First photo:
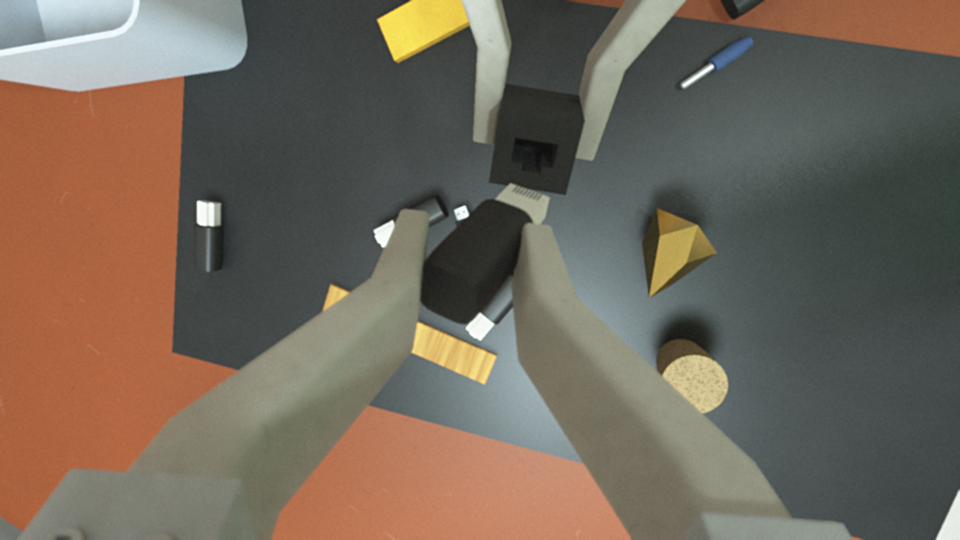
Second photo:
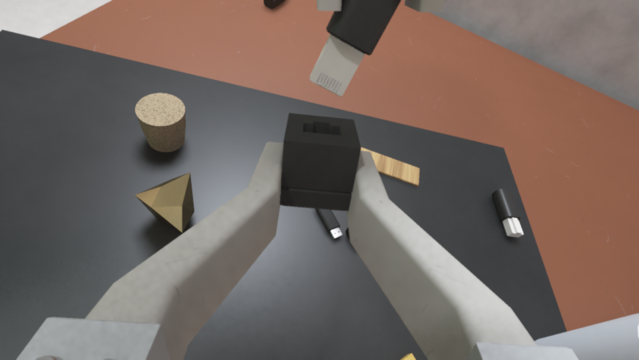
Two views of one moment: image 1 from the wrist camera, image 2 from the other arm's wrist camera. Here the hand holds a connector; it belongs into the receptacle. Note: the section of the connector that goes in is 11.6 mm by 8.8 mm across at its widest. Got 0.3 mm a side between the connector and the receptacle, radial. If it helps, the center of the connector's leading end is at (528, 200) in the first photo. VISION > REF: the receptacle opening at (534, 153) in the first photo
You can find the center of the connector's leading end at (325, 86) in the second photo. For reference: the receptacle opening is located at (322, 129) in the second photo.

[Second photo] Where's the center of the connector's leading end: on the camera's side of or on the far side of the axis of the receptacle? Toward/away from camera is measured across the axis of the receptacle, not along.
far side
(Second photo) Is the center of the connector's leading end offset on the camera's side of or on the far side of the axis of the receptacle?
far side
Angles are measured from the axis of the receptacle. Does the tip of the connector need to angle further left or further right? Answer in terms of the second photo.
Further right
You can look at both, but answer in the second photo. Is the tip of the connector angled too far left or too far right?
Too far left
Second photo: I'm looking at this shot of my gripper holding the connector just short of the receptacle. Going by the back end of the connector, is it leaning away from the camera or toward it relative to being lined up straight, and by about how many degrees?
Away from the camera, 6.1°
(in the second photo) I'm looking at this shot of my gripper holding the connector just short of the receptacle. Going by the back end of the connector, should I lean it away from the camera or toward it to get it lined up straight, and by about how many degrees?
Toward the camera, 6.1°
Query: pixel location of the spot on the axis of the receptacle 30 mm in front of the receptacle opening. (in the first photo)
(533, 203)
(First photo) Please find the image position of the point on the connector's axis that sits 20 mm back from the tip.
(496, 236)
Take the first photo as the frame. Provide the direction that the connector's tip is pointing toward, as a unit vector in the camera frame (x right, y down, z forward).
[0.45, -0.54, 0.71]
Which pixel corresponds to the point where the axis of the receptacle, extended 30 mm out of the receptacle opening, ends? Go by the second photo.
(334, 27)
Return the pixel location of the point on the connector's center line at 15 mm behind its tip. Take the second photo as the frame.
(347, 43)
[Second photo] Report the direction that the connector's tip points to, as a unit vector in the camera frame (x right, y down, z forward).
[-0.46, 0.79, 0.40]
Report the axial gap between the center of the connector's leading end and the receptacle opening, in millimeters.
11.0
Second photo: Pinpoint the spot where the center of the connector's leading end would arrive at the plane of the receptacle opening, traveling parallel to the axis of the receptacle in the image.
(321, 118)
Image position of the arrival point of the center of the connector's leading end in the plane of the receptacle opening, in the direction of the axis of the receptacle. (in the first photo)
(528, 182)
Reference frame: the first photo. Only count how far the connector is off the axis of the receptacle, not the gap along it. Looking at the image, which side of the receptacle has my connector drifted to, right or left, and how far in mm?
Left, 1.3 mm
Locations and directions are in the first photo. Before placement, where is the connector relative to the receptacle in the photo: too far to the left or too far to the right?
It's too far to the left.
